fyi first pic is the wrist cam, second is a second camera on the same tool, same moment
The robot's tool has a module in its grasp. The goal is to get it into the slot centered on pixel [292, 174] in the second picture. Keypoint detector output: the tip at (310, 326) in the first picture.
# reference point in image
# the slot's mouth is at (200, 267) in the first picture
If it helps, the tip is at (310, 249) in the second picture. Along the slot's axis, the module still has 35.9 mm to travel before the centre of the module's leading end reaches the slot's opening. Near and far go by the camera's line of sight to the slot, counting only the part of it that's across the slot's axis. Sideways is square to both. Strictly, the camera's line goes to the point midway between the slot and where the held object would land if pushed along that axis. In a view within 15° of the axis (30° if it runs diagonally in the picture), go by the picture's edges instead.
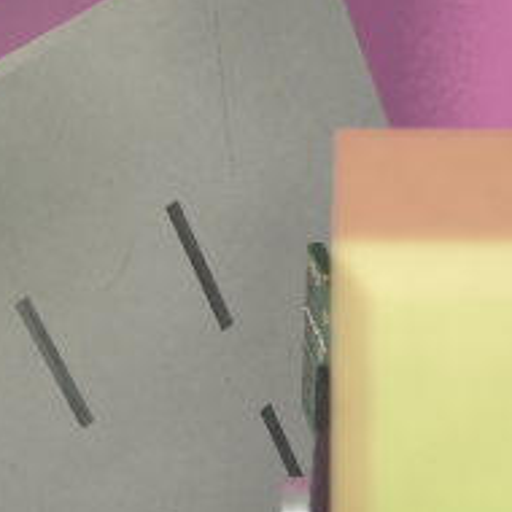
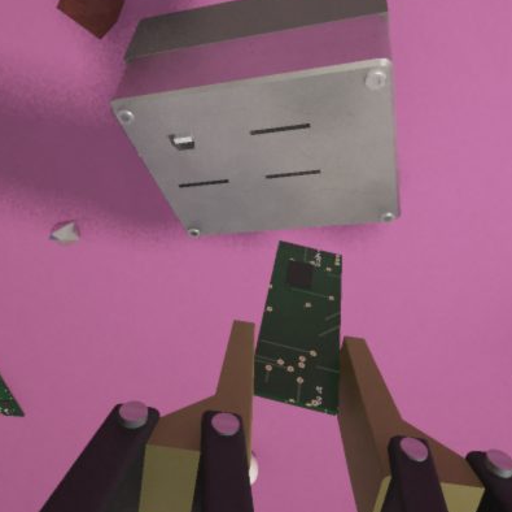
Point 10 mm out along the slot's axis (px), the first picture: (238, 292)
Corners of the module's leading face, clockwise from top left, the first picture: (307, 242), (321, 241), (314, 404), (300, 406)
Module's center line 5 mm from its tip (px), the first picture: (321, 349)
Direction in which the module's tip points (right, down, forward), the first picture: [-0.25, -0.41, 0.88]
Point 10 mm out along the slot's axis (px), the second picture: (291, 194)
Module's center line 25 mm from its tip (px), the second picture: (303, 302)
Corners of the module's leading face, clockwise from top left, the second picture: (279, 239), (342, 254), (341, 258), (278, 243)
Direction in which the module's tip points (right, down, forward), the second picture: [0.15, -0.52, 0.84]
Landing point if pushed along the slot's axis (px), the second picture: (312, 167)
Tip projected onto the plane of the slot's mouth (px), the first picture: (161, 229)
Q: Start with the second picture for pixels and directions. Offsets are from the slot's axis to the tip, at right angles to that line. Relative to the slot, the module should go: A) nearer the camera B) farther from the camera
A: B
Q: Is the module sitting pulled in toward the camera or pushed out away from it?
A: Pulled in toward the camera, 4 mm.
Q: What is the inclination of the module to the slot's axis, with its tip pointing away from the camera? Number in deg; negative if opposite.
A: +20
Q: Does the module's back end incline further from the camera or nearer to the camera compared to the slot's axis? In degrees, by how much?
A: Nearer, 20 degrees
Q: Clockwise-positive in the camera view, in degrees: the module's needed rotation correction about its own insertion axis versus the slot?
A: -22°
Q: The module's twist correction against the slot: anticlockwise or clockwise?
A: The twist correction is anticlockwise.
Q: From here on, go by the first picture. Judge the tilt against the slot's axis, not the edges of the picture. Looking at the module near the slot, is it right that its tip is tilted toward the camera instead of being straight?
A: No
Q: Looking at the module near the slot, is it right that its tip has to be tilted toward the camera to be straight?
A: Yes
